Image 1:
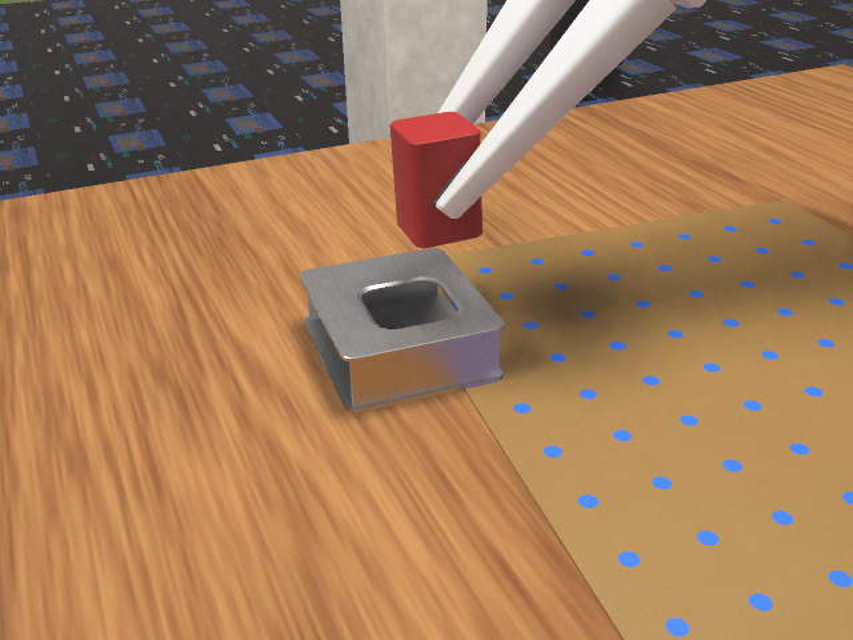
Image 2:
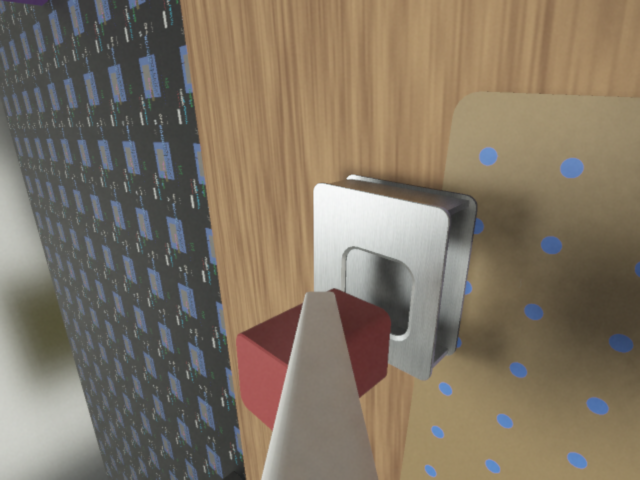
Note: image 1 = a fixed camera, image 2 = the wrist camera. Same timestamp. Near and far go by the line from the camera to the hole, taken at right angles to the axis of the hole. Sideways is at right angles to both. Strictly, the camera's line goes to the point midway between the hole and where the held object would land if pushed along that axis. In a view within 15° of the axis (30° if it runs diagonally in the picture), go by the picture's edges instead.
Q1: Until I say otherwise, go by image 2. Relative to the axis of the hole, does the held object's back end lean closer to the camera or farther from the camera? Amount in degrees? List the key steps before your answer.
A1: Tip at (357, 331)
30 mm back along its center line: (306, 363)
If it were straight, that would be at (308, 365)
The difference has a component of 1.0 px farther from the camera
At about 1.51 px/mm, that's 1.0 / 1.51 = 0.7 mm
Its back end leans asin(0.7 / 30) = 1° that way, so its tip points closer to the camera
Answer: Farther, 1 deg
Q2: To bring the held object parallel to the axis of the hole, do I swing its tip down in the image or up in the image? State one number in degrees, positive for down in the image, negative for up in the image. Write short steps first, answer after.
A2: Tip at (357, 331)
30 mm back along its center line: (306, 363)
If it were straight, that would be at (308, 365)
The difference has a component of 2.1 px up in the image
At about 2.75 px/mm, that's 2.1 / 2.75 = 0.8 mm
Its back end leans asin(0.8 / 30) = 2° that way, so its tip points down in the image
Answer: -2
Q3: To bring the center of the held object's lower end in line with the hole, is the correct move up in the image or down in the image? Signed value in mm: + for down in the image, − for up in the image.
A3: -10.8
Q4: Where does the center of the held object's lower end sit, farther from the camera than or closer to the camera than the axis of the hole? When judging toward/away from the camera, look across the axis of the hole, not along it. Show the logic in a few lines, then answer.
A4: Image 2: tip at (357, 331), hole at (374, 292)
Image 1: tip at (439, 229), hole at (409, 301)
Let g be the gap along the axis, d the offset away from image 2's camera, and s the offset downward in image 2
s ≈ 10.8 mm
In image 2 it looks 14.7 mm out along the axis: 0.68 g + 0.73 d - 0.03 s = 14.7
In image 1 it looks 33.4 mm out along the axis: 0.87 g - 0.44 d - 0.22 s = 33.4
Solving: g = 35.0 mm, d = -12.0 mm
Answer: Closer
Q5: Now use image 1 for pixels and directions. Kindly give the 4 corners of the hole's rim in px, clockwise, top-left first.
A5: (356, 290), (434, 276), (464, 313), (381, 330)
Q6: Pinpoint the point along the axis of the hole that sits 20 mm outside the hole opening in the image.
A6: (408, 264)
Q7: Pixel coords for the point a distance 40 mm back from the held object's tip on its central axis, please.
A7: (435, 147)
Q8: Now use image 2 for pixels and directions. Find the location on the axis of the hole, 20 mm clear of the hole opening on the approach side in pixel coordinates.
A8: (350, 307)
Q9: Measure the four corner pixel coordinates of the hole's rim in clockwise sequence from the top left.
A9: (344, 246), (412, 268), (405, 342), (342, 313)
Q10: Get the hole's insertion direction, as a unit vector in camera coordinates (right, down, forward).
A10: [0.68, -0.26, 0.69]
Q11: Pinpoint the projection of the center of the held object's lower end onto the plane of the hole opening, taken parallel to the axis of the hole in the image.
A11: (401, 301)
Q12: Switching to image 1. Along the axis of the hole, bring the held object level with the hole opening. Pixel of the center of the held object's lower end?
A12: (440, 294)
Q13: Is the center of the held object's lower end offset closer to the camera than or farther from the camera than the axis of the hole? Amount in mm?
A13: Farther, 6.3 mm
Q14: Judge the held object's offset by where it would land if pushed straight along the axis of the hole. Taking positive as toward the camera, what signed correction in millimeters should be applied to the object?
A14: +6.3 mm
